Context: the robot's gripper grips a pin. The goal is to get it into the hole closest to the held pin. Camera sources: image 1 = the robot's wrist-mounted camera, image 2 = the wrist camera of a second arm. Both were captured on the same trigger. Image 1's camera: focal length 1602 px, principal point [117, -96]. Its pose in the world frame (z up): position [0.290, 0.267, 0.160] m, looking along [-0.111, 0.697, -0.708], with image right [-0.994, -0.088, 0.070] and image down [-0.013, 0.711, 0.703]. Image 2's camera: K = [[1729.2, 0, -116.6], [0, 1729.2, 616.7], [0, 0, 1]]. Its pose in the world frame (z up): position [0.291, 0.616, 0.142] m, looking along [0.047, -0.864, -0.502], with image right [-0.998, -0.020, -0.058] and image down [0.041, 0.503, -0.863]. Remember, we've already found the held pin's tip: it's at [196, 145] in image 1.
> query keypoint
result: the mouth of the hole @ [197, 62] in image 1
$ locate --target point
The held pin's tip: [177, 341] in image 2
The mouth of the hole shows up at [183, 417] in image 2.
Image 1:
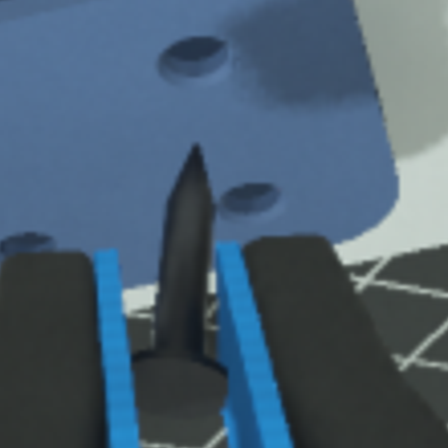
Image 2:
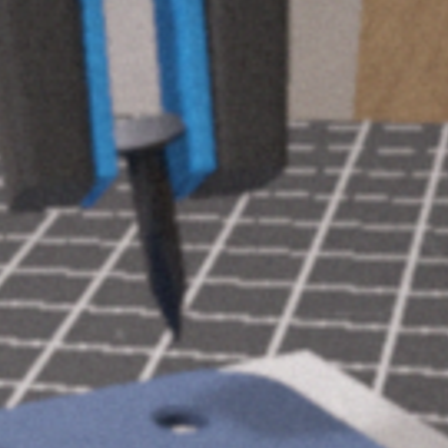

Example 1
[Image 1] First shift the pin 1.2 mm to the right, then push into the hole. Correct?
Not yet. Swing the pin's rear end 10° to the right, pivoting on its tip. Then make that move, and push it straight in.
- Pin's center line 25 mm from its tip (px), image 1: [176, 358]
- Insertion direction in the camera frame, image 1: [-0.07, -0.70, 0.71]
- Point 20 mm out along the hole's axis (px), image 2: [187, 273]
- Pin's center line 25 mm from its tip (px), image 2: [146, 155]
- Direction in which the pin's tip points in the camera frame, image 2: [0.24, 0.83, 0.50]
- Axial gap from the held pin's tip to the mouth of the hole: 11.0 mm
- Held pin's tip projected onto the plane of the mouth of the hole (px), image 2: [174, 419]
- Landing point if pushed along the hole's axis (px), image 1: [186, 65]
